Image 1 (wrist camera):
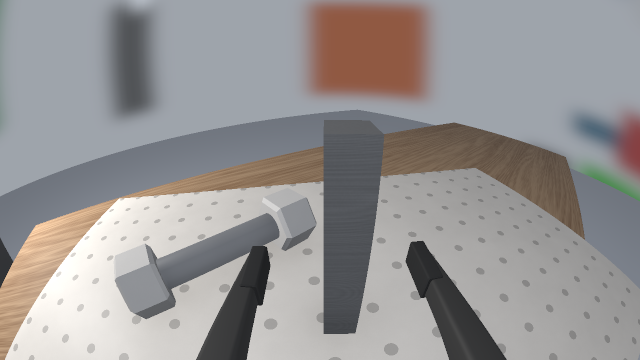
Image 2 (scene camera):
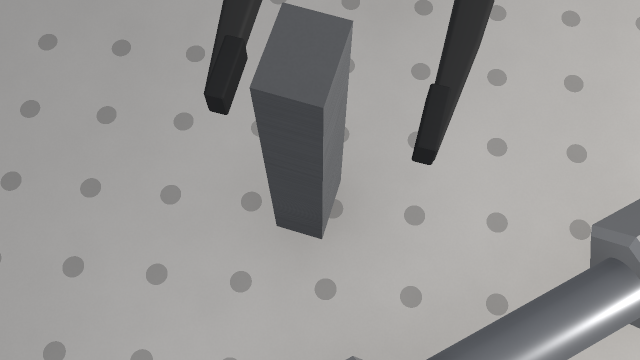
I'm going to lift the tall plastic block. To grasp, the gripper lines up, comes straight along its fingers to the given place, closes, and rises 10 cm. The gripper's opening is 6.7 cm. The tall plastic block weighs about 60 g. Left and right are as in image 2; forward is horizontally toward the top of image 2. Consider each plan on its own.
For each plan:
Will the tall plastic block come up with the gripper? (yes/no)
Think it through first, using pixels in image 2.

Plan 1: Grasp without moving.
Open fingertips: (225, 107) and (413, 153)
Their height above the table: 6.3 cm
Way in: clear.
The fingers overlap it by 0.8 cm from their tips.
Width at the pads: 2.0 cm
Once gripped, the pads press on it head-on.
Weight: about 60 g
Center of mass: (306, 146)
The pads can hold that.
Answer: yes

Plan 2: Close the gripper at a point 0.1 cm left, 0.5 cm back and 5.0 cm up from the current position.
Open fingertips: (197, 43) and (432, 99)
Their height above the table: 11.3 cm
Way in: clear.
The fingers overlap it by 1.4 cm from their tips.
Width at the pads: 1.9 cm
Once gripped, the pads press on it head-on.
Weight: about 60 g
Center of mass: (306, 146)
The pads can hold that.
Answer: yes

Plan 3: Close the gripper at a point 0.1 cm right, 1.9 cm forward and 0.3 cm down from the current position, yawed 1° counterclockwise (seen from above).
Open fingertips: (231, 66) and (412, 106)
Their height above the table: 6.0 cm
Way in: clear.
Between the pads: nothing. They close 1.0 cm short of it.
Answer: no
